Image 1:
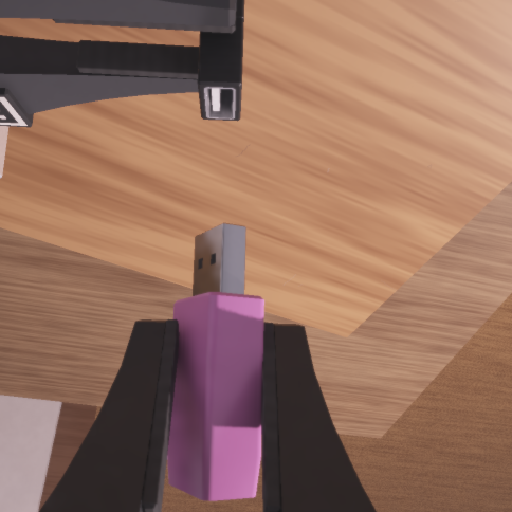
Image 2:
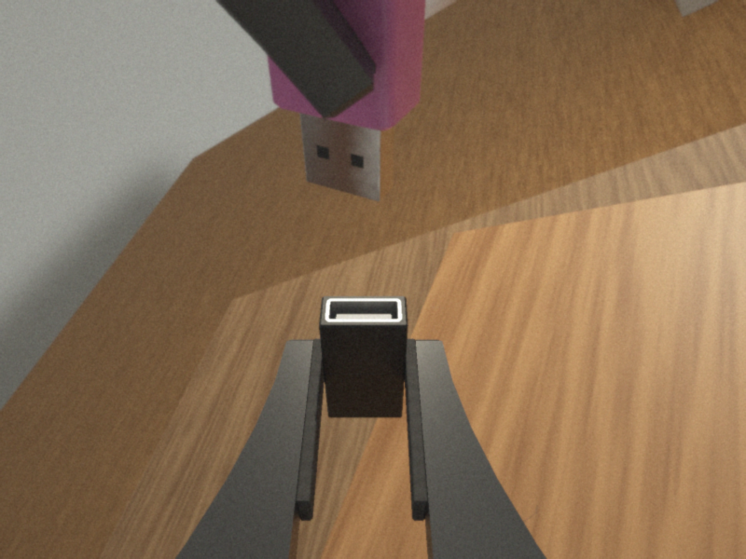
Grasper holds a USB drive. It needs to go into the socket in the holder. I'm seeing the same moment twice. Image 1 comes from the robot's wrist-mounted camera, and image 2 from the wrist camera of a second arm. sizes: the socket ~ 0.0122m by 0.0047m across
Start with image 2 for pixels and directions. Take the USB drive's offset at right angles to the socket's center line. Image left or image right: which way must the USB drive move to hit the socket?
Image right
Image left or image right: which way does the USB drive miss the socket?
Image left
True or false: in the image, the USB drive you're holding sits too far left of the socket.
True
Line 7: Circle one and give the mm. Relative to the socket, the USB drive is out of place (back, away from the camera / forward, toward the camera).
Back, away from the camera, 0.9 mm
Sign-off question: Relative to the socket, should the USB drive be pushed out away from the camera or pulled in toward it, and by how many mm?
In toward the camera, 0.9 mm
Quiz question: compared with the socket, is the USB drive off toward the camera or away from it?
Away from it
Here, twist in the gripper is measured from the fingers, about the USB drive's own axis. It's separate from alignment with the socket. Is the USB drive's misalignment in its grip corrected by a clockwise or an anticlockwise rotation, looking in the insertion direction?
Anticlockwise
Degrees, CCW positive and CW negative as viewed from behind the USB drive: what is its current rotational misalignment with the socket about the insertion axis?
-27°
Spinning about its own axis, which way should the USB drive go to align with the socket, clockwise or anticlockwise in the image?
It should go anticlockwise.
